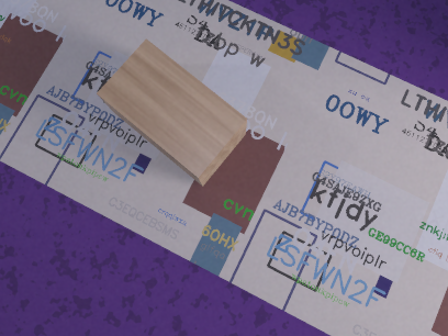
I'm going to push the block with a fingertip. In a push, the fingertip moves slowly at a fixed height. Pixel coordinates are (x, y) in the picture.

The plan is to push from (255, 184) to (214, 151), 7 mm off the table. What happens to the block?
It slides along with almost no turn.
